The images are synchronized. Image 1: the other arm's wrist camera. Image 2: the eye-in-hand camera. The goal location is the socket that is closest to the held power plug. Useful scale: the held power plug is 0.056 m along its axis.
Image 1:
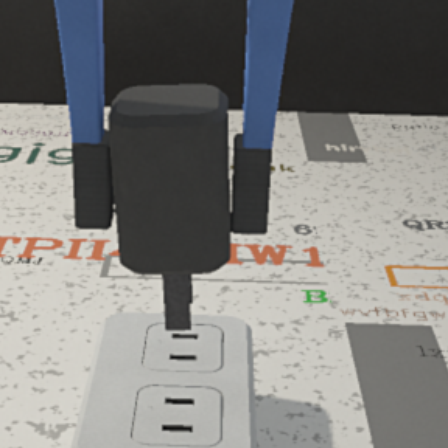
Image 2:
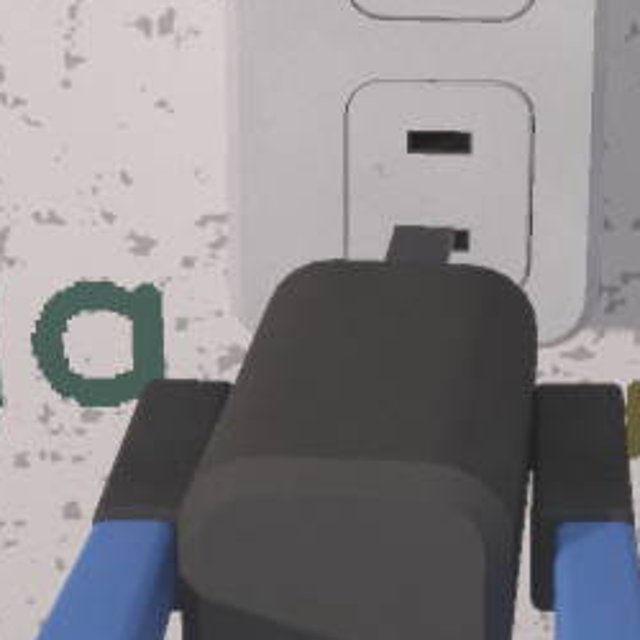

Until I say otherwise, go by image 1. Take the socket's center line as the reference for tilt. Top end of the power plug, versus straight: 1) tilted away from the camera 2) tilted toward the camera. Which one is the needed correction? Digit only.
1
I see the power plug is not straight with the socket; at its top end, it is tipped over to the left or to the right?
It is tipped to the left.
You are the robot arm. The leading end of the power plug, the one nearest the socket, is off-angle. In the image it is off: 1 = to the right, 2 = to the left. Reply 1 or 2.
1
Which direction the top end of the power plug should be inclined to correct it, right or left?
It should be inclined to the right.
